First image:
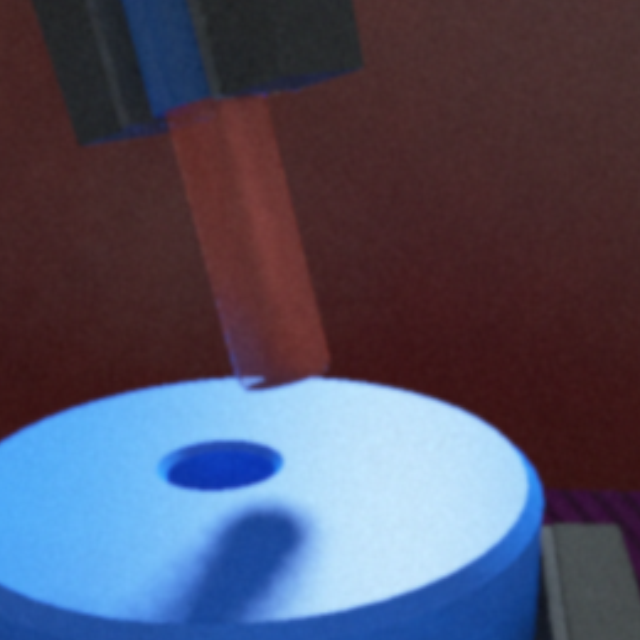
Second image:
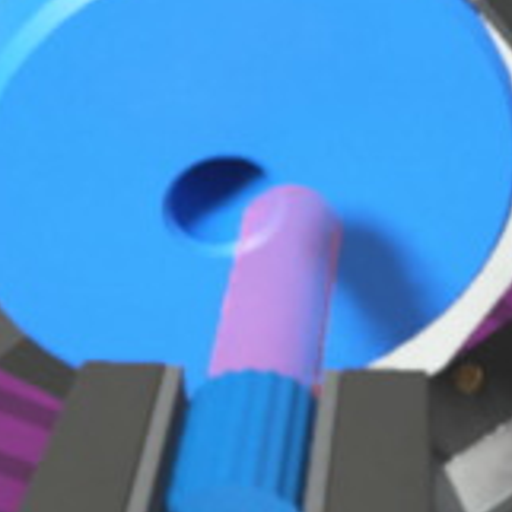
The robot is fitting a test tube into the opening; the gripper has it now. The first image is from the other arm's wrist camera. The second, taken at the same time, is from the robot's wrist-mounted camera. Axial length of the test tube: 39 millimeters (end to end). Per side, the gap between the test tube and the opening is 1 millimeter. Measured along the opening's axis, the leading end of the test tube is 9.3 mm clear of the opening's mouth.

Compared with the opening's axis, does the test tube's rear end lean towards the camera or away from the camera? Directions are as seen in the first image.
Away

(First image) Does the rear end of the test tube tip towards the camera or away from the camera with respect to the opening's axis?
Away

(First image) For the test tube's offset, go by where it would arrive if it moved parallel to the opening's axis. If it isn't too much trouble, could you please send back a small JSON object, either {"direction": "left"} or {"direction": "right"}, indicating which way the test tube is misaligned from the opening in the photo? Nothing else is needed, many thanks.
{"direction": "right"}

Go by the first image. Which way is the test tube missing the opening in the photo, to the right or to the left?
It's missing it to the right.

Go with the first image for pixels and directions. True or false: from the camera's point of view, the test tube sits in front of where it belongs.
True

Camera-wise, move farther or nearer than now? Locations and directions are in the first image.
Farther

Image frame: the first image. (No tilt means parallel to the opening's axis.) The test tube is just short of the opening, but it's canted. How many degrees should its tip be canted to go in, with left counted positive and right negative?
+12°

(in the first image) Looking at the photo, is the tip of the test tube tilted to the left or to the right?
To the right.
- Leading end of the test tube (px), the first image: (285, 379)
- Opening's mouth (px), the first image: (220, 464)
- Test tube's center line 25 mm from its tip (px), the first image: (219, 121)
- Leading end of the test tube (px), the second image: (293, 220)
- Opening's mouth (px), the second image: (225, 206)
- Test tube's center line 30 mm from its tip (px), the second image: (252, 448)
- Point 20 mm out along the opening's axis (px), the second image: (250, 329)
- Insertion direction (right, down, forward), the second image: [-0.23, -0.58, 0.79]
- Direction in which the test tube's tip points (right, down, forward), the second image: [0.04, -0.60, 0.80]
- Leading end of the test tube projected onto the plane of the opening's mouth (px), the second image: (279, 168)
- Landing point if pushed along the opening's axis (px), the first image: (289, 465)

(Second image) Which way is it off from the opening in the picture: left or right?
Right
